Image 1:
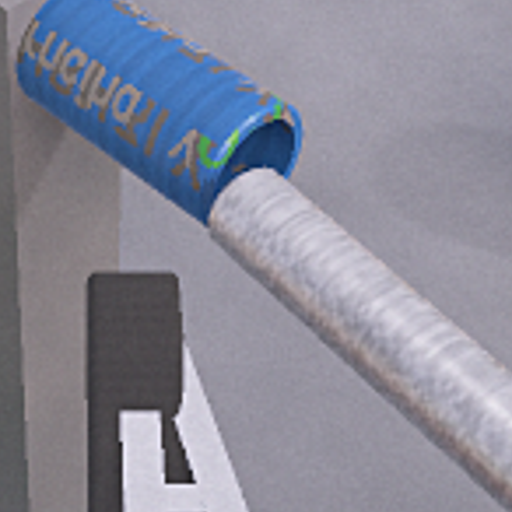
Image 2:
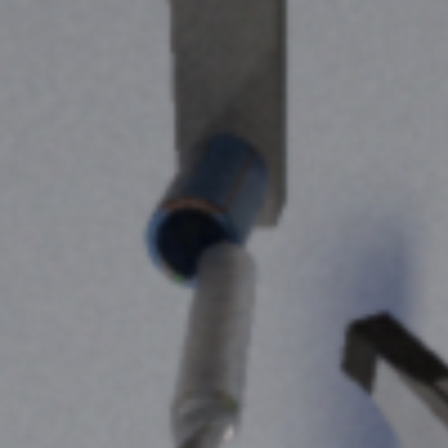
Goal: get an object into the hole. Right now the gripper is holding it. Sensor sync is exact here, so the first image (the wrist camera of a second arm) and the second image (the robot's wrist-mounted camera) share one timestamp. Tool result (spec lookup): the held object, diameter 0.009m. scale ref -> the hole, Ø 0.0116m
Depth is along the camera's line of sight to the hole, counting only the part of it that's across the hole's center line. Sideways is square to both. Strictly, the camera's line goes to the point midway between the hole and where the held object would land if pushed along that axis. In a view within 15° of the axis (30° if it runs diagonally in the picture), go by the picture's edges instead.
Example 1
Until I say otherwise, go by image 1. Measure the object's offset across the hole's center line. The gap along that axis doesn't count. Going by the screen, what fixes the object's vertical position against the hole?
Bring it higher
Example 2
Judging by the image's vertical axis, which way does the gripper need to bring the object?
Up
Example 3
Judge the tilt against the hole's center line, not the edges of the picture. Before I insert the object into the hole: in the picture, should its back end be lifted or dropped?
Lifted
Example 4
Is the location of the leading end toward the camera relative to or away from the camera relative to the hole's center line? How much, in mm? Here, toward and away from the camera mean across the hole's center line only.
Toward, 5.3 mm
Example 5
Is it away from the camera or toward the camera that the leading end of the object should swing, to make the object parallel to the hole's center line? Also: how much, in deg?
Toward, 4°
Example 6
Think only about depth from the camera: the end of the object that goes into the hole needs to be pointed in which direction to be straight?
Toward the camera
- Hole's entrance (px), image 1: (254, 171)
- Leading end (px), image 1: (238, 201)
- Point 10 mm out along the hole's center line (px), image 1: (329, 222)
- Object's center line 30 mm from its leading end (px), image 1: (458, 396)
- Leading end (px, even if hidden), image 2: (228, 268)
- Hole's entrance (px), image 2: (193, 244)
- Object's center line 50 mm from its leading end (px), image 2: (202, 437)
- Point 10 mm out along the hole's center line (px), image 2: (179, 271)
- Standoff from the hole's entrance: 3.4 mm
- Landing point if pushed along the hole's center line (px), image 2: (231, 259)
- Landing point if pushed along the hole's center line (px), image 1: (213, 183)
